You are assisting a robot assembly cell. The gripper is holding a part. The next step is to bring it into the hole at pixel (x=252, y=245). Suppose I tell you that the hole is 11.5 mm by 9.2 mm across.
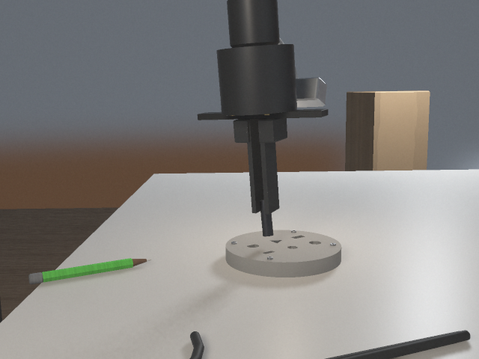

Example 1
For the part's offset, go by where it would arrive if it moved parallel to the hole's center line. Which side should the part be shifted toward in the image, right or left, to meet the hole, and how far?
Left, 14 mm
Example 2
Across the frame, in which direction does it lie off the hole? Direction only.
right
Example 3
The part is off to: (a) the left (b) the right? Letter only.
b
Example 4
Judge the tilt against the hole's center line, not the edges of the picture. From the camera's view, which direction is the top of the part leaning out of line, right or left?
Left
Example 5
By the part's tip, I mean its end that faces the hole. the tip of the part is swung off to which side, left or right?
right
